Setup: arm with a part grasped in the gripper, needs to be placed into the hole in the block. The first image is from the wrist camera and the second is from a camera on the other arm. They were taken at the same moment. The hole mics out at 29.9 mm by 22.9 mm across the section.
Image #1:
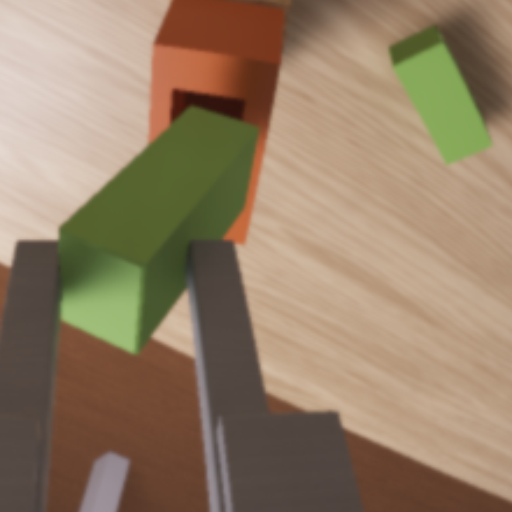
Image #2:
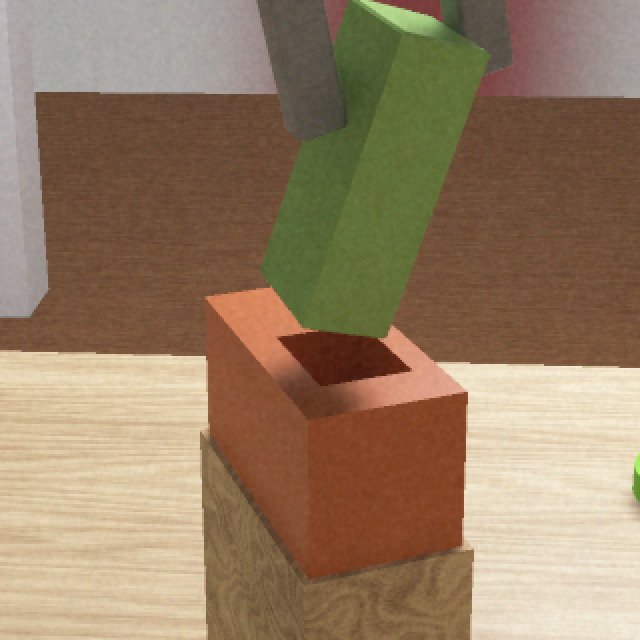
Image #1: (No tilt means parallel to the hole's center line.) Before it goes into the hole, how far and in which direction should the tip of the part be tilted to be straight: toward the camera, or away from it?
5° toward the camera

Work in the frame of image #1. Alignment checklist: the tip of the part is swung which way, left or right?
right

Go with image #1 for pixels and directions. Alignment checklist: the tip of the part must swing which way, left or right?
left

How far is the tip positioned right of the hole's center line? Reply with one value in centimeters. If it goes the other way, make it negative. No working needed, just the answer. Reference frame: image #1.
0.63

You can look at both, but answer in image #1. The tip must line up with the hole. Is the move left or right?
left

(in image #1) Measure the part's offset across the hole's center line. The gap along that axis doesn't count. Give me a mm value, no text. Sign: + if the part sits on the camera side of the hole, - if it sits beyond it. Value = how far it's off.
2.7

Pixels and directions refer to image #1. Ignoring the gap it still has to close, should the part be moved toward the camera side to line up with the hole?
No

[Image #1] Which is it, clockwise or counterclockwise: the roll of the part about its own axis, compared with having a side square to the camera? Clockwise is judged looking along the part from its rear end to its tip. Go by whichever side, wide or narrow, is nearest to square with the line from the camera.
counterclockwise
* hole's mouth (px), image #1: [204, 132]
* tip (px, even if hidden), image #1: [220, 157]
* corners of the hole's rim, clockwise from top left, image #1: [171, 87], [246, 99], [234, 174], [166, 163]
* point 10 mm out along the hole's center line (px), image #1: [200, 151]
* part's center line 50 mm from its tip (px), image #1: [139, 249]
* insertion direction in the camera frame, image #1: [0.24, -0.70, 0.67]
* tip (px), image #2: [320, 306]
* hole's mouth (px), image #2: [342, 353]
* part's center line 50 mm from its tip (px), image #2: [390, 104]
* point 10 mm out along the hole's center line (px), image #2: [342, 314]
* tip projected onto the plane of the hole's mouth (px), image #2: [320, 361]
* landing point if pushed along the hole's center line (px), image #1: [225, 130]
